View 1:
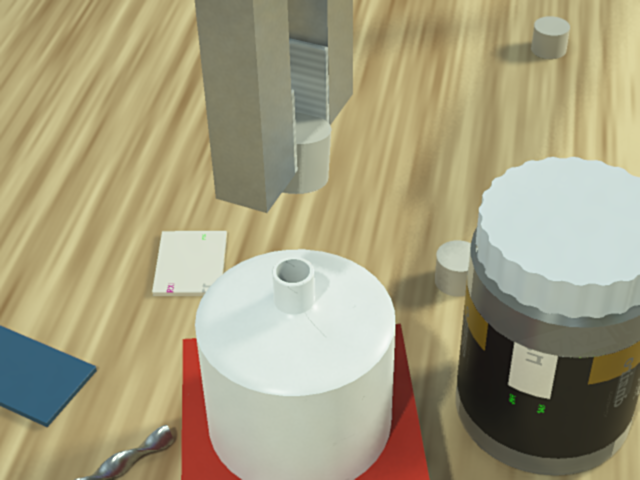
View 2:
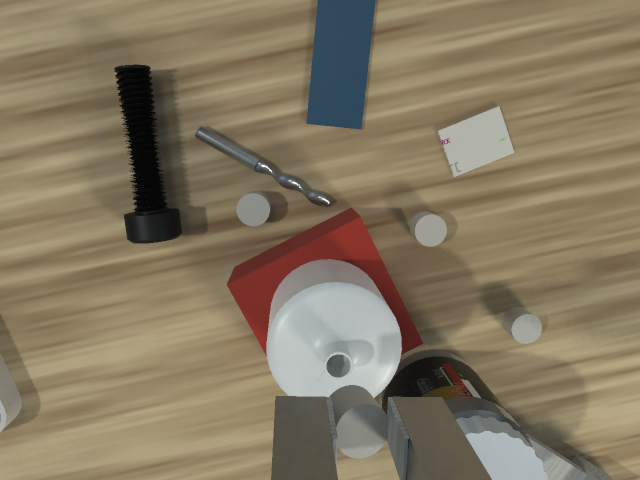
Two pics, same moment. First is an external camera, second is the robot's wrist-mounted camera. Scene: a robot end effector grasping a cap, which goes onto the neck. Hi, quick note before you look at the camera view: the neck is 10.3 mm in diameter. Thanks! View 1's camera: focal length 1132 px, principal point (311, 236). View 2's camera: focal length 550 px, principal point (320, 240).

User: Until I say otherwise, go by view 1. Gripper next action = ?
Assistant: Swing the cap's back end 4 degrees left and 10 degrees closer to the camera, pivoting on its leading end. Shift the cap 1 mm left. Then push it straight on.
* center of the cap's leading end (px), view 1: (293, 177)
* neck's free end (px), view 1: (293, 270)
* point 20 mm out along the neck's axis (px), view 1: (290, 209)
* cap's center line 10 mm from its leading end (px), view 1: (295, 138)
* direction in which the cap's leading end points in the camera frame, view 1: [-0.05, 0.85, 0.53]
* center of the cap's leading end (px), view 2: (348, 410)
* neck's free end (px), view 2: (338, 365)
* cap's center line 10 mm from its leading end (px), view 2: (359, 426)
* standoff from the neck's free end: 29 mm
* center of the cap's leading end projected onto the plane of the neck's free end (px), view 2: (339, 368)
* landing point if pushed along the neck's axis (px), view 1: (297, 271)
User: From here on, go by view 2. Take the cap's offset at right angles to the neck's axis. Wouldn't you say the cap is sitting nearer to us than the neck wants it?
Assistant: No
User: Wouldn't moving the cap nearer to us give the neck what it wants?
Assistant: Yes
